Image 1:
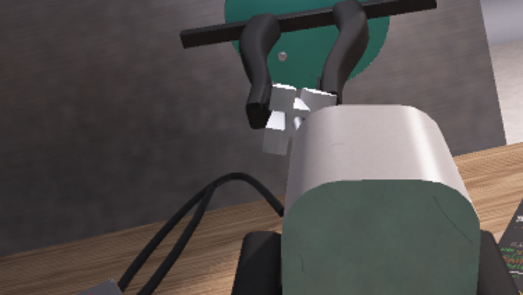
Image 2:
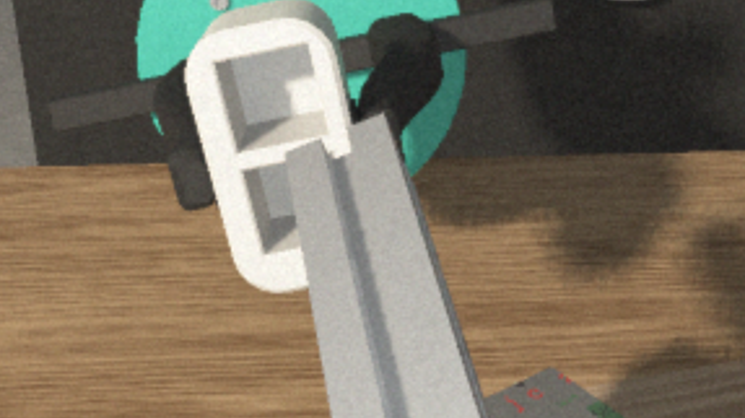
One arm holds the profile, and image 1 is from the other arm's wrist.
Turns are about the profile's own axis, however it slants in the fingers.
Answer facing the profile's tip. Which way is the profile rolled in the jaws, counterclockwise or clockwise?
clockwise
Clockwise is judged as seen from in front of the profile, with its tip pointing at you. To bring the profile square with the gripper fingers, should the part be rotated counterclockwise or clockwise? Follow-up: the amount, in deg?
counterclockwise, 18 deg
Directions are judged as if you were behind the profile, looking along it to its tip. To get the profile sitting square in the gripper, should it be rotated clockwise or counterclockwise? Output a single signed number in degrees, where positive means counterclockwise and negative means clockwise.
-18
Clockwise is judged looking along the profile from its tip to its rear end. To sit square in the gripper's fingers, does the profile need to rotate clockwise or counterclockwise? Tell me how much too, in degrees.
counterclockwise, 18 deg
